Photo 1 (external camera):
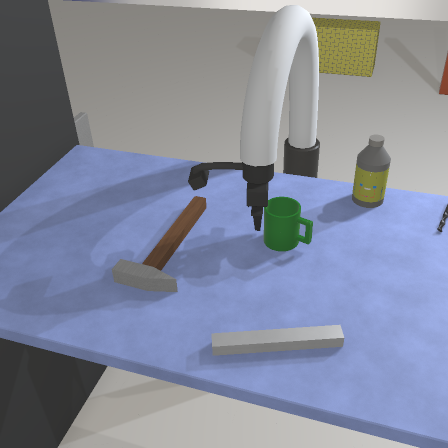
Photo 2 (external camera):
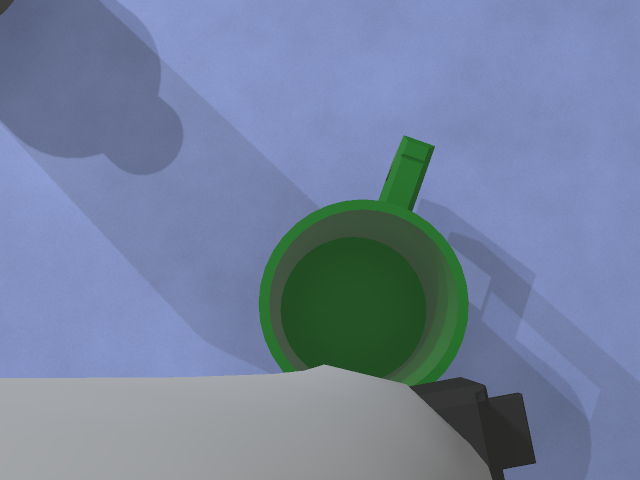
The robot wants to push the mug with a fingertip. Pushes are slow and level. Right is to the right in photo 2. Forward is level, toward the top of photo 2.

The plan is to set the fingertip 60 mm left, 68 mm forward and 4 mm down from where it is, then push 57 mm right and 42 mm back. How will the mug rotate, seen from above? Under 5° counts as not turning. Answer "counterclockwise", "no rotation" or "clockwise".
counterclockwise
